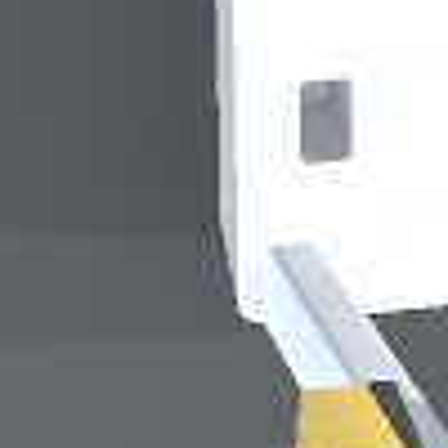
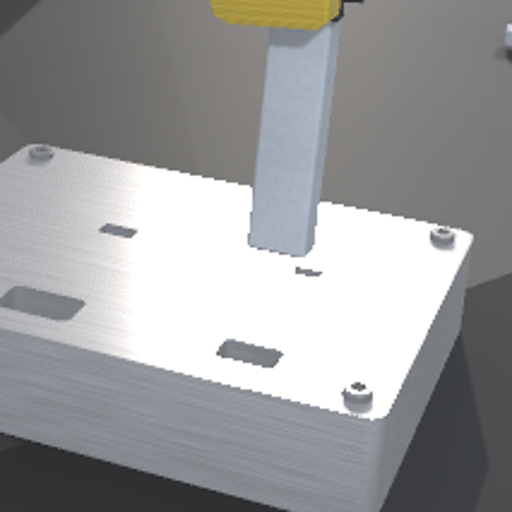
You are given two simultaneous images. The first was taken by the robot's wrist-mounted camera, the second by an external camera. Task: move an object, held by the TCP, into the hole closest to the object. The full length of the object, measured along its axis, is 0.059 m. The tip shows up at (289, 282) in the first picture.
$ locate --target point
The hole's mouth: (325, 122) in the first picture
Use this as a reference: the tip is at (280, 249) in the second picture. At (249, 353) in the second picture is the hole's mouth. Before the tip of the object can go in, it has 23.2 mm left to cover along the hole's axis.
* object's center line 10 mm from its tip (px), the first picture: (321, 332)
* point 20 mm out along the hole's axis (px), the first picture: (357, 206)
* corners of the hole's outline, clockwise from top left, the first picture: (299, 83), (352, 79), (351, 161), (299, 165)
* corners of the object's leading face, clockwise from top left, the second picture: (249, 247), (259, 240), (310, 252), (301, 259)
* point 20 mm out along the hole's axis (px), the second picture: (256, 241)
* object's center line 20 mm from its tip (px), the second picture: (295, 116)
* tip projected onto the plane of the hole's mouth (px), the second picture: (270, 384)
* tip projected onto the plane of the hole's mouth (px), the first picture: (261, 177)
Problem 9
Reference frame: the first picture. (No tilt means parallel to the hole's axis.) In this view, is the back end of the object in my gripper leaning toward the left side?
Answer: No
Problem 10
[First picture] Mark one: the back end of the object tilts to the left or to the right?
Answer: right
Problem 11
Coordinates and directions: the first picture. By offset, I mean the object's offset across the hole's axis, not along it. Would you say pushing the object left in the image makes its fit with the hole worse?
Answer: Yes
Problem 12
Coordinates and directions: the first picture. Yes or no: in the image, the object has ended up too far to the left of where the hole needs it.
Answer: Yes
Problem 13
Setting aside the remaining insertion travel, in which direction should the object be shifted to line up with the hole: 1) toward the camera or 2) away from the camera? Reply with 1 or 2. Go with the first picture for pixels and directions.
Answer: 1
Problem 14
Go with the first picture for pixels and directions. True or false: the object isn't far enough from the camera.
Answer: False
